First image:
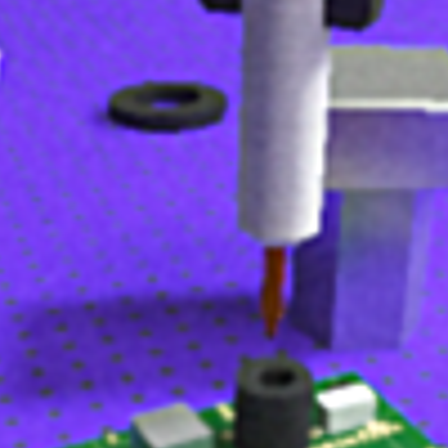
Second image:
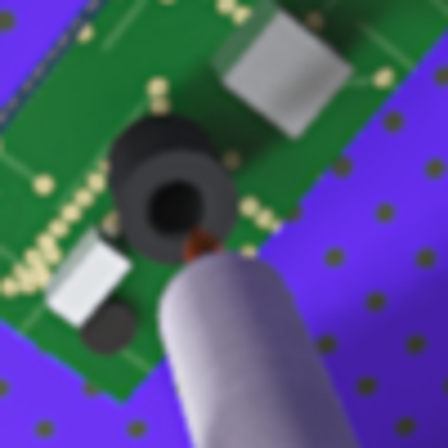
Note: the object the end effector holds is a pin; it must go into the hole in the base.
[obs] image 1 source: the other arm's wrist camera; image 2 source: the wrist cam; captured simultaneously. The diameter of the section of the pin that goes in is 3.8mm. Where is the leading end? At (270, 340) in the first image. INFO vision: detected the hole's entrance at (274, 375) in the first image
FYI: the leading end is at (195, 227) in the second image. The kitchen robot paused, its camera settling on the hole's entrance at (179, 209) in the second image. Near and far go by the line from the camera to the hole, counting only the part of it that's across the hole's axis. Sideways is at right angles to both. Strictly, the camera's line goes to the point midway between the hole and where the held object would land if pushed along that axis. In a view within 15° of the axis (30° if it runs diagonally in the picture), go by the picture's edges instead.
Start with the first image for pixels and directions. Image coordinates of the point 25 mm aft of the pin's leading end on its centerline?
(277, 191)
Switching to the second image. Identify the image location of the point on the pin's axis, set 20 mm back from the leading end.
(227, 314)
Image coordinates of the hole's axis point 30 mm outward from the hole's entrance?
(225, 326)
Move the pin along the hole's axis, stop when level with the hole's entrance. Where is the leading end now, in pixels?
(185, 205)
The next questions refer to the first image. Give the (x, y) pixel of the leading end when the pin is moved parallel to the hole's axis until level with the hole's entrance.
(269, 376)
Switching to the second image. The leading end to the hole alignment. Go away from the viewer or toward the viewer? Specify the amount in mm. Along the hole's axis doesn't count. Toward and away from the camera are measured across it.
0 mm
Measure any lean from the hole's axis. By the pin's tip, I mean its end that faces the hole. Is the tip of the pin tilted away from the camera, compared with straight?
No
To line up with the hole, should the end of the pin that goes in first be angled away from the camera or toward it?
away
